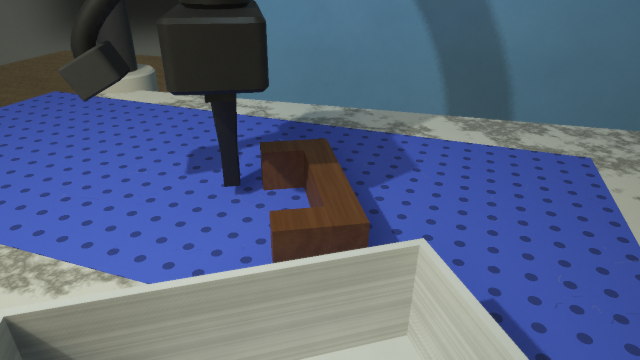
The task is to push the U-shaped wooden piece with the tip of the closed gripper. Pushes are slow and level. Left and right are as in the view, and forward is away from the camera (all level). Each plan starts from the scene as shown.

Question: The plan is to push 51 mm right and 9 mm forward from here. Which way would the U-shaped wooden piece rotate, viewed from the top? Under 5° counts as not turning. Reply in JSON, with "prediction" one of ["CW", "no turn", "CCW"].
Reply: {"prediction": "CW"}

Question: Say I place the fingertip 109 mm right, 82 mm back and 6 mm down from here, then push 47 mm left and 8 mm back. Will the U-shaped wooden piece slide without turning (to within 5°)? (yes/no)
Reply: no

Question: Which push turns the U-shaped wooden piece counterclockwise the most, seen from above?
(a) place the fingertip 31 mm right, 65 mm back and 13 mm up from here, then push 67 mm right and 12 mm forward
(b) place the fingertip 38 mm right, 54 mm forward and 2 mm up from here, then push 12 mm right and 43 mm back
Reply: (a)

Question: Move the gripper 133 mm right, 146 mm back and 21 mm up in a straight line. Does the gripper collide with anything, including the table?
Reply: Yes
